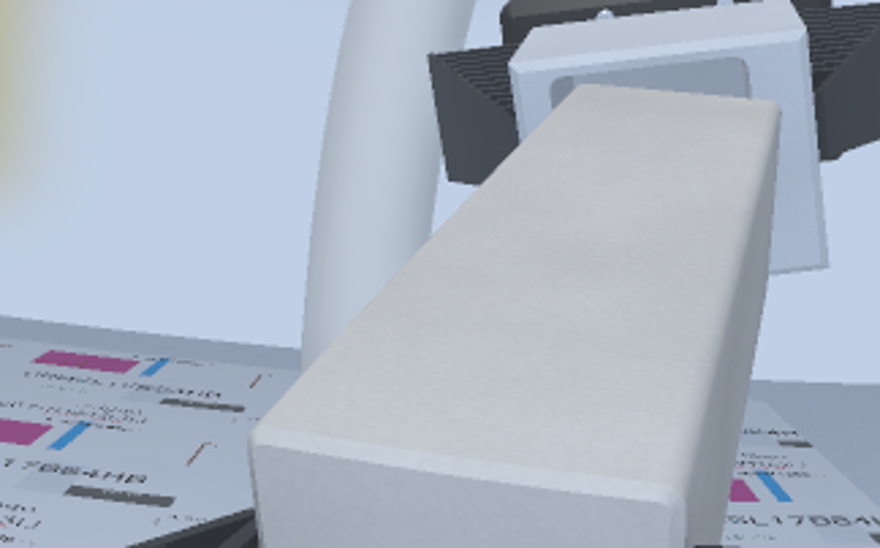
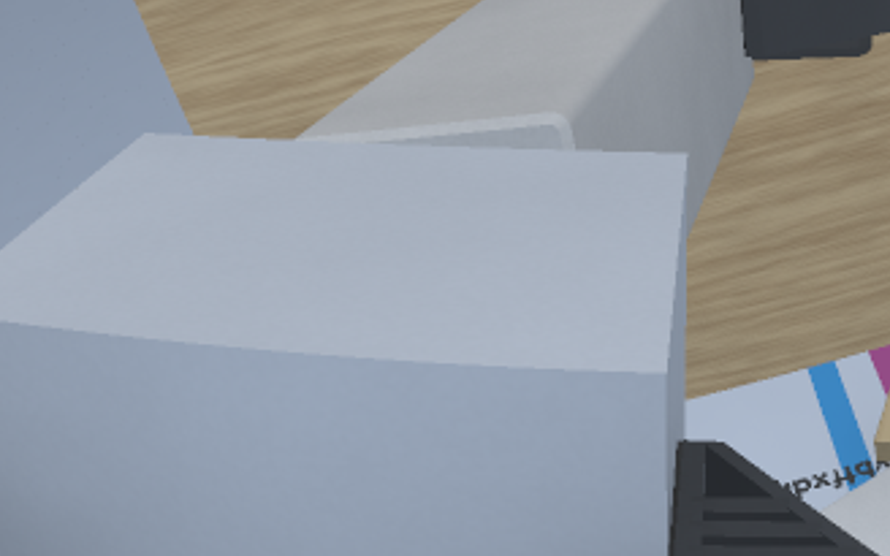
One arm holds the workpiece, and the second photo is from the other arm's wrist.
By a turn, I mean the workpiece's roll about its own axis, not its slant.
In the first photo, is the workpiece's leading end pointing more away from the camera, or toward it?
away

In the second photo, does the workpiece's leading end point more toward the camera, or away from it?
toward

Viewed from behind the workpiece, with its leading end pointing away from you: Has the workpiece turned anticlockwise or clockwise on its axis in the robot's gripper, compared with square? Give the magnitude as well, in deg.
clockwise, 4 degrees
